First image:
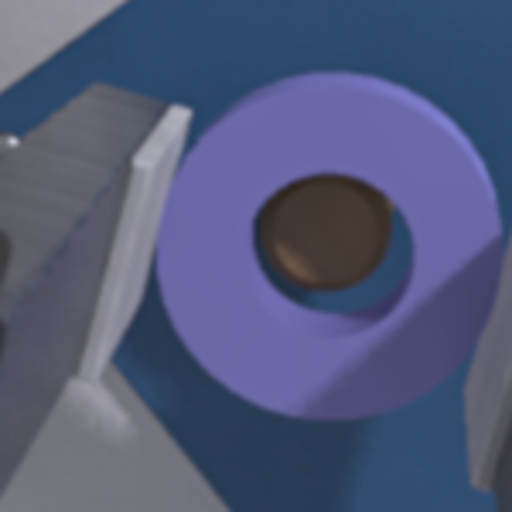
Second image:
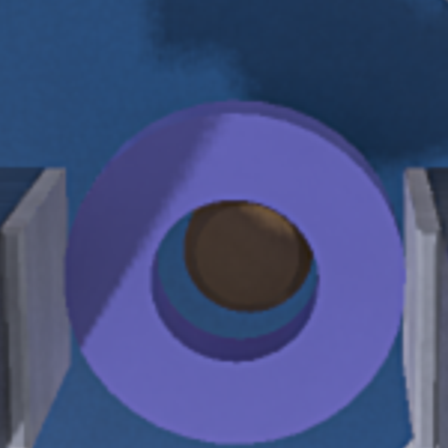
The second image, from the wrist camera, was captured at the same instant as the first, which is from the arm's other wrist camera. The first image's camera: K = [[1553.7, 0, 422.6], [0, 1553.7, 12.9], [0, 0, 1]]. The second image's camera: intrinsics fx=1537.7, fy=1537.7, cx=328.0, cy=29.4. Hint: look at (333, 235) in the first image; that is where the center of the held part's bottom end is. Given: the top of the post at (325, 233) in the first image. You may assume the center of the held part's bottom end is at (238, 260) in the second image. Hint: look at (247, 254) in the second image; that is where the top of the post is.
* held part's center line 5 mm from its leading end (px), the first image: (330, 250)
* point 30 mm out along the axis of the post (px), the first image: (304, 334)
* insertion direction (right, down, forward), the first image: [0.00, -0.15, 0.99]
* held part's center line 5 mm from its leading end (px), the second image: (235, 275)
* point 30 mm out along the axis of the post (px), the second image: (229, 358)
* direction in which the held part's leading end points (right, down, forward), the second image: [0.00, -0.15, 0.99]
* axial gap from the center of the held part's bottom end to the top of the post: 1.1 mm
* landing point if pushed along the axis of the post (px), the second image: (239, 257)
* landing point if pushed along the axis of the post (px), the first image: (334, 232)
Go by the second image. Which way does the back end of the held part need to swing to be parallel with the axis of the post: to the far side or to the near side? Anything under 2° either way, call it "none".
none
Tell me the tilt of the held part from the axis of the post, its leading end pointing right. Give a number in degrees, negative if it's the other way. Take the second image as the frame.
0
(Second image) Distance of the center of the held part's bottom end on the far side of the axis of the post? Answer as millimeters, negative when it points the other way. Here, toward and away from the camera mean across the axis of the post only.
0.5
